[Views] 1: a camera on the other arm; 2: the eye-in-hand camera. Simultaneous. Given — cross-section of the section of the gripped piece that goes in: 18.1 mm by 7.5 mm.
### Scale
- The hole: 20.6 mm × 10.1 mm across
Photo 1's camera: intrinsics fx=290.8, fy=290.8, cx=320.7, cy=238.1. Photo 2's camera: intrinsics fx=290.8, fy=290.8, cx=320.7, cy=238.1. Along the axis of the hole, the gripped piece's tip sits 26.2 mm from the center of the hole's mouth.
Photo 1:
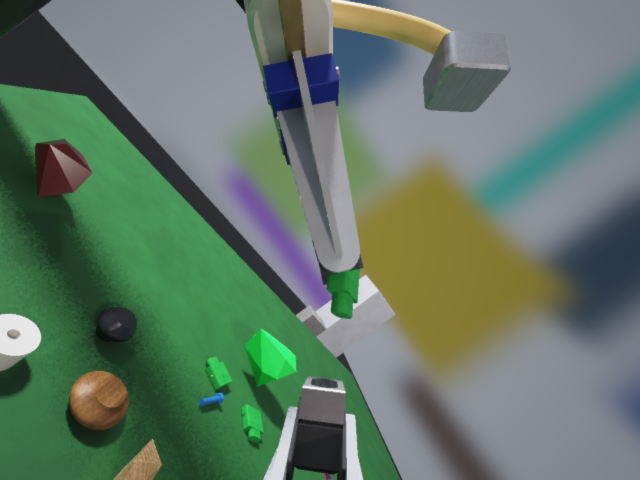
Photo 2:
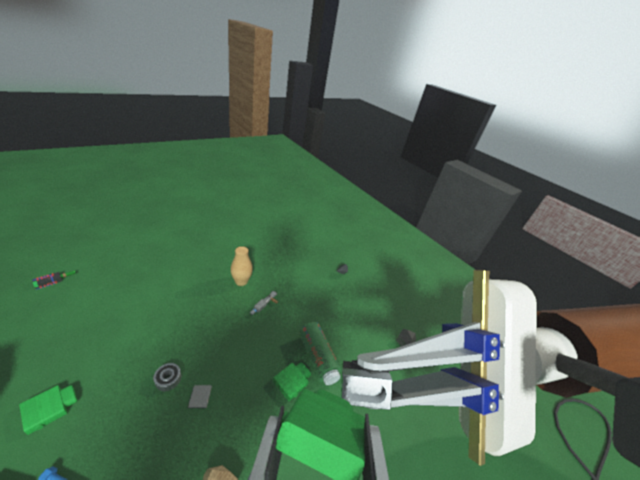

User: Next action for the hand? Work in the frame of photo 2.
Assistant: Tilt the gripped piece's tail end 5 deg right, pivoting on its leading end. Twist it 16 deg counterclockwise, as seen from its tail end. Move the gripped piece 16 mm right and 6 mm away from the camera. Then slide it straight in.

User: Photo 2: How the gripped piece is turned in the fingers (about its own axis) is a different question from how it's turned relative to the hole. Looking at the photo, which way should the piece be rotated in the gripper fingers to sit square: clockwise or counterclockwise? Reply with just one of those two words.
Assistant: counterclockwise

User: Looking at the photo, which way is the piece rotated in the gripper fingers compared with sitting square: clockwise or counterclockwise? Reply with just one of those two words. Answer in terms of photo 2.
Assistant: clockwise
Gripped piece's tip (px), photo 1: (341, 315)
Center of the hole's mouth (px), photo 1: (324, 382)
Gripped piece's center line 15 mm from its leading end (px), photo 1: (344, 283)
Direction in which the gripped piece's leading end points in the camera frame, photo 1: [-0.11, 0.91, -0.39]
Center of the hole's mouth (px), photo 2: (366, 392)
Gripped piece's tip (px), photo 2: (332, 403)
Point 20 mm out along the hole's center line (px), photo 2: (369, 412)
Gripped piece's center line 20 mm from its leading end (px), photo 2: (325, 428)
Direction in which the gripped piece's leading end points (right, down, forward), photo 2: [0.17, 0.09, 0.98]
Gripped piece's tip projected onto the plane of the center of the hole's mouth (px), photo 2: (335, 379)
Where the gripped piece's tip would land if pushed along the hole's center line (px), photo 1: (336, 378)

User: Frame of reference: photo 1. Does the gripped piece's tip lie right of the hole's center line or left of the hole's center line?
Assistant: Right

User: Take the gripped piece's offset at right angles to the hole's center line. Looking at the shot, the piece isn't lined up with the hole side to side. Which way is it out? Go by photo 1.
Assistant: Right
